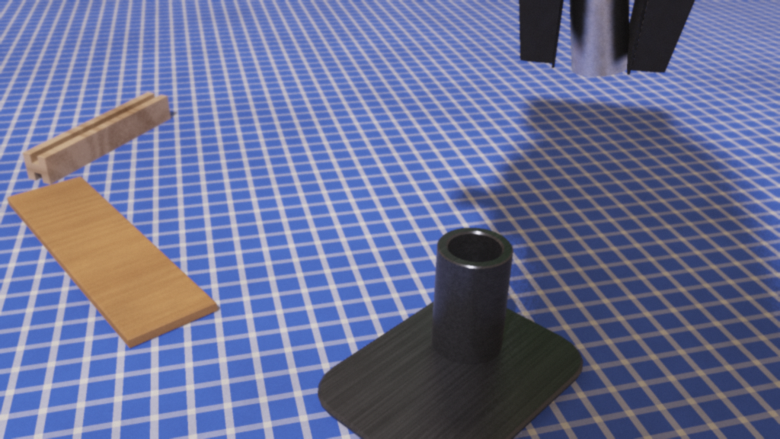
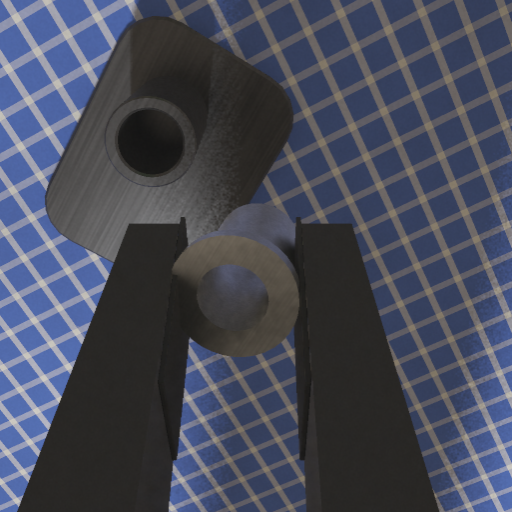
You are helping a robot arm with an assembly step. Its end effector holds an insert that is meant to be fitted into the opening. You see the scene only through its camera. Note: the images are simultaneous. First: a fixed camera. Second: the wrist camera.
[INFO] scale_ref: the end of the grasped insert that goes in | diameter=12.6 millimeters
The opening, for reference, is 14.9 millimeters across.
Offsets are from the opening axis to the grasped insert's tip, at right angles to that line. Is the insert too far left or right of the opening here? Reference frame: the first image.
right
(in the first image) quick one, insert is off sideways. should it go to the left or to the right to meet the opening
to the left
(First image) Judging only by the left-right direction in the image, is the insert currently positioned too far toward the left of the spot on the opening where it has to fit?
No
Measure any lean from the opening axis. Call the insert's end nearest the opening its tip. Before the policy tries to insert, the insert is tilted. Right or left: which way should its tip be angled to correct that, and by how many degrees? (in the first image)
Left, 10 degrees
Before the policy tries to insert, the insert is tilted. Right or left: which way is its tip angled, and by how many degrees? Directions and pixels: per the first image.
Right, 10 degrees
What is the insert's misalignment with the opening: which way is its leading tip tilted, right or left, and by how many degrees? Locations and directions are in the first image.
Right, 10 degrees
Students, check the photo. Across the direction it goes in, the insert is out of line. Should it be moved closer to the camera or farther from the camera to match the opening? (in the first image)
Farther
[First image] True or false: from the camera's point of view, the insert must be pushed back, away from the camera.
True
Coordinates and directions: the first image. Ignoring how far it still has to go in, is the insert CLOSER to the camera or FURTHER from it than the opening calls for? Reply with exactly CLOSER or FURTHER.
CLOSER
